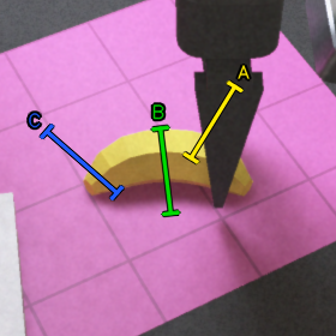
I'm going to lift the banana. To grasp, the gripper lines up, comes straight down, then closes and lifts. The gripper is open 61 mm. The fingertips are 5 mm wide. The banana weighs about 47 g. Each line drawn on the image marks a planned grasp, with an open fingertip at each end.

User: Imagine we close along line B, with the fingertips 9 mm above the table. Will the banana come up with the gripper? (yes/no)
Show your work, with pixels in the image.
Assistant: Open fingertips: (160, 128) and (170, 213)
Way in: clear.
The fingers overlap it by 19 mm from their tips.
Width at the pads: 32 mm
Once gripped, the pads press on it head-on.
Weight: about 47 g
Center of mass: (168, 161), 1 mm horizontally from the middle of where it's gripped
The pads can hold that.
Answer: yes
